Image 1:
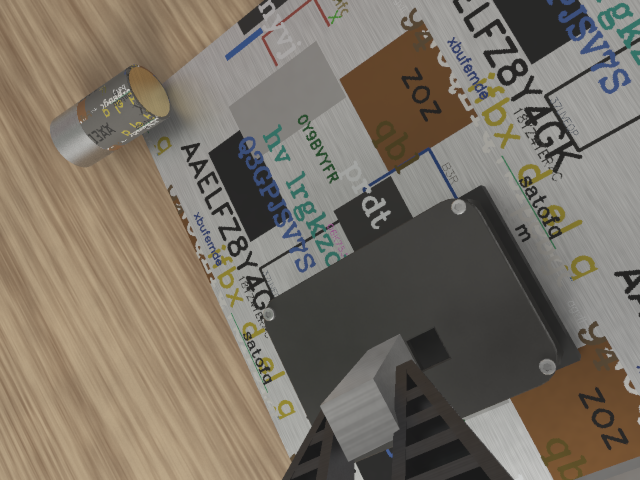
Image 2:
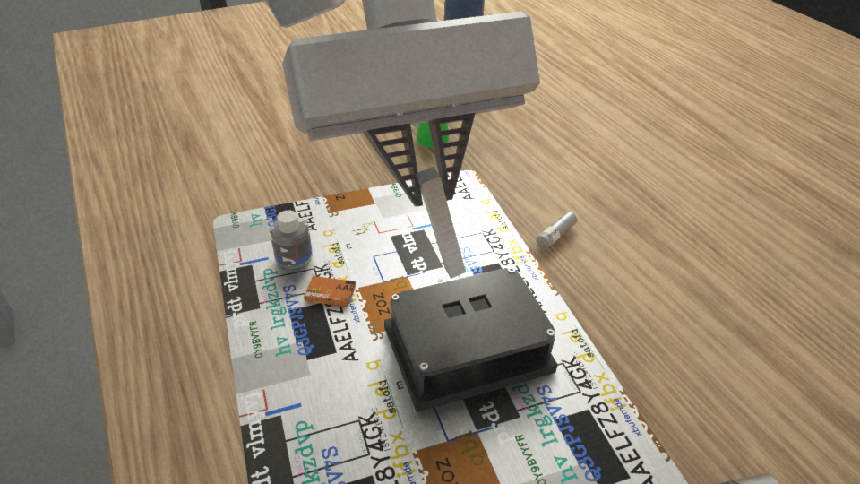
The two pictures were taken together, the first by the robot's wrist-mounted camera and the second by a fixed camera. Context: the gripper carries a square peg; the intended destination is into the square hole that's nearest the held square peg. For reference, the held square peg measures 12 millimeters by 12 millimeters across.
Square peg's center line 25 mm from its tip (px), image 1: [386, 370]
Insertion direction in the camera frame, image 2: [-0.02, 0.75, 0.66]
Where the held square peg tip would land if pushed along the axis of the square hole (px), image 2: [452, 314]
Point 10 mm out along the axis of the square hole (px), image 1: [420, 354]
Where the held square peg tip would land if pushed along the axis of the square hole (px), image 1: [428, 335]
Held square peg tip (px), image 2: [455, 270]
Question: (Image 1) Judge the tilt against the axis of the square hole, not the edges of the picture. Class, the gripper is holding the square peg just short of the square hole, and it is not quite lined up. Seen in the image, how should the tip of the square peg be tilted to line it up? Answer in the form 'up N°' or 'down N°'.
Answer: up 4°
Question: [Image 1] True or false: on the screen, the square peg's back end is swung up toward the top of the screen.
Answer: True
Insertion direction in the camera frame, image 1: [0.42, -0.02, 0.91]
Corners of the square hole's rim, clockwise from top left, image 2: [442, 305], [459, 301], [465, 313], [448, 317]
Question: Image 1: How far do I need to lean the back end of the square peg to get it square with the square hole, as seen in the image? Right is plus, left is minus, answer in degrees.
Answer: -14°
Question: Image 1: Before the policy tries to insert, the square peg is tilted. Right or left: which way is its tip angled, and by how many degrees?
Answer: Left, 14 degrees
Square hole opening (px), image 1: [427, 349]
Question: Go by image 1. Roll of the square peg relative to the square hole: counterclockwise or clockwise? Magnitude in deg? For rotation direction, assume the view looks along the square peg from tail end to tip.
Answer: 0°
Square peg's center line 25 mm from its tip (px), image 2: [448, 245]
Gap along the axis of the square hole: 46 mm
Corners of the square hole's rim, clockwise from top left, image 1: [405, 341], [433, 327], [449, 358], [421, 371]
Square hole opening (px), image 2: [453, 309]
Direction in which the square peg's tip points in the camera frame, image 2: [0.22, 0.71, 0.67]
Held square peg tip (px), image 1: [392, 358]
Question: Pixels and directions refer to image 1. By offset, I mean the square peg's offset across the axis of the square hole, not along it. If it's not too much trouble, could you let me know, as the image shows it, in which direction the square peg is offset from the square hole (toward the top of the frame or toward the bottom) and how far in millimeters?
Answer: Toward the top of the frame, 6 mm
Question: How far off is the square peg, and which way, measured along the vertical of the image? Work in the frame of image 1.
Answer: 6 mm toward the top
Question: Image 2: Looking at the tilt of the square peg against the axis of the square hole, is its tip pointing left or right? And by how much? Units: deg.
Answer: 14° right
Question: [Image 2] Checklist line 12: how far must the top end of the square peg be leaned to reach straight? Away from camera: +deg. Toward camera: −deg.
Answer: 3°
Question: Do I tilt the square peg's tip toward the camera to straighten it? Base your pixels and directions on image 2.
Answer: Yes.
